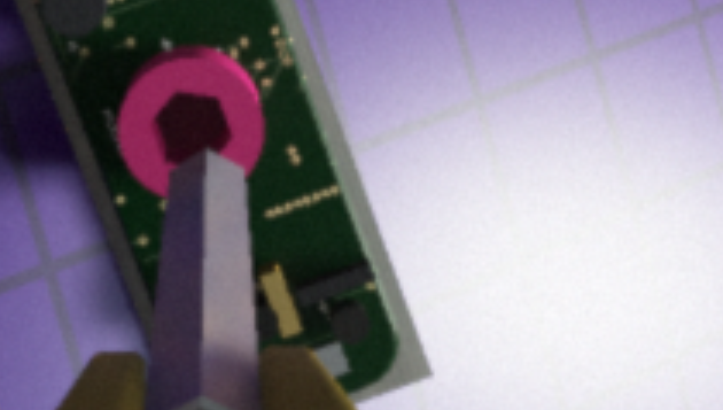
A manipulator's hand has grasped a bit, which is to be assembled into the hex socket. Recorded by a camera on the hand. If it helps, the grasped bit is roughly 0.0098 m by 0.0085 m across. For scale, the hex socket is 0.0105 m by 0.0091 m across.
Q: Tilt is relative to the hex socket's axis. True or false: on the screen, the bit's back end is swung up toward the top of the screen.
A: False

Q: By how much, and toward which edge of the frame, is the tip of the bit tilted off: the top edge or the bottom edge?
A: 3.5° toward the top edge

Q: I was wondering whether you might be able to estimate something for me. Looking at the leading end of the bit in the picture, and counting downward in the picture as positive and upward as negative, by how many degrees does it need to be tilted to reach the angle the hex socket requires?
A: +3.5°

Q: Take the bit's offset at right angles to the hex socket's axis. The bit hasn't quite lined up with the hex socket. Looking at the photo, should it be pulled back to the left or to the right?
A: It should be pulled back to the left.

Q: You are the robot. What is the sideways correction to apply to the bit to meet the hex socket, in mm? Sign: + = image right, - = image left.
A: -1.9 mm

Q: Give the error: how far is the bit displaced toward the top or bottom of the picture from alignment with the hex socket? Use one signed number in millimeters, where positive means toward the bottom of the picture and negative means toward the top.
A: +4.4 mm

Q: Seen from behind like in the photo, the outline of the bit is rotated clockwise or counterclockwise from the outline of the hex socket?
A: clockwise

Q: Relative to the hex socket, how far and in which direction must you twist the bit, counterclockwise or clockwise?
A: Twist it 19.0° counterclockwise.
